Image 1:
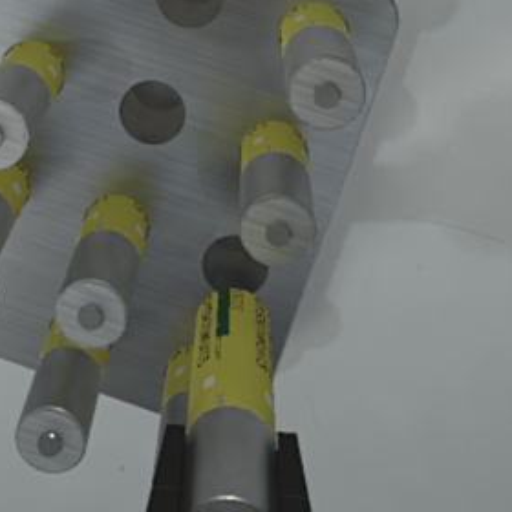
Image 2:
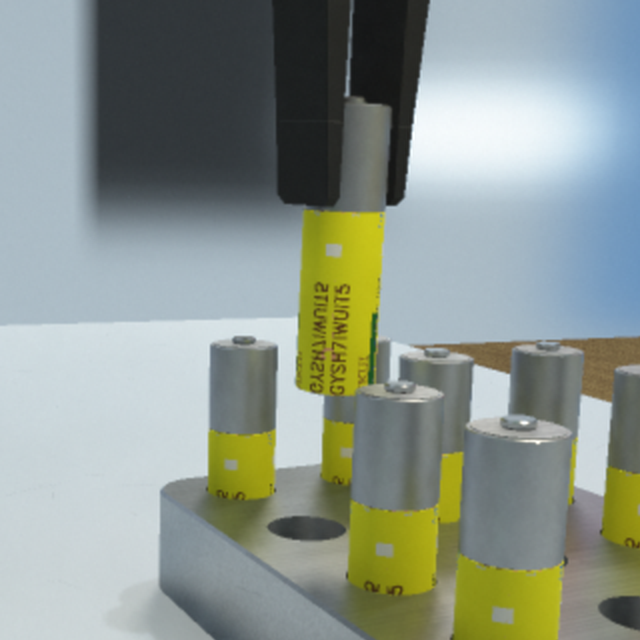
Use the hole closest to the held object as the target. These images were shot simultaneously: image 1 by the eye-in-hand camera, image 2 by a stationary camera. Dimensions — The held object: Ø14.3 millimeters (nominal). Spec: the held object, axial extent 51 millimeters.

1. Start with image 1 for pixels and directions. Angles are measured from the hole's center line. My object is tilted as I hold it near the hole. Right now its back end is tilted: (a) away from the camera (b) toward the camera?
b

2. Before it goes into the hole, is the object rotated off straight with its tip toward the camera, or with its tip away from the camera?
It's rotated with its tip away from the camera.

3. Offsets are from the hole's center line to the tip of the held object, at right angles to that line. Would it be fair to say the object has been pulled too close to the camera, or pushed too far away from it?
pulled

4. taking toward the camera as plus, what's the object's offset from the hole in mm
+6 mm

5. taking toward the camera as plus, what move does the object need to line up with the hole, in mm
-6 mm
